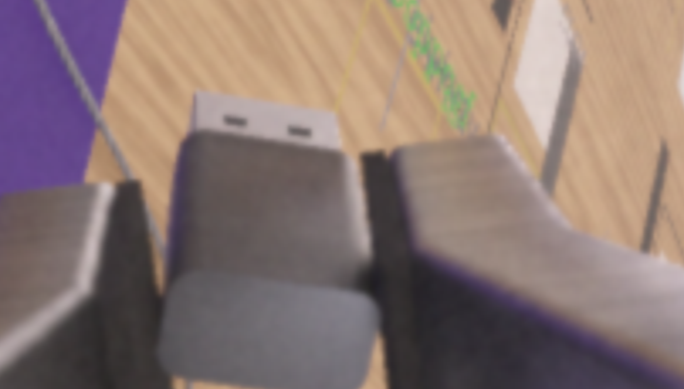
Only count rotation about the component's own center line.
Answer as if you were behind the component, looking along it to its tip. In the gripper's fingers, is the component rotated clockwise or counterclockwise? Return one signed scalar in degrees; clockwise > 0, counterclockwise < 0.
17.5
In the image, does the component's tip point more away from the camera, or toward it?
Away
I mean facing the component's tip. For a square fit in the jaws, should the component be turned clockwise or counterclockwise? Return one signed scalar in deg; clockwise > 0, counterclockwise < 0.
17.5
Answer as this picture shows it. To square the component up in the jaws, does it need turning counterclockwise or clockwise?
Counterclockwise
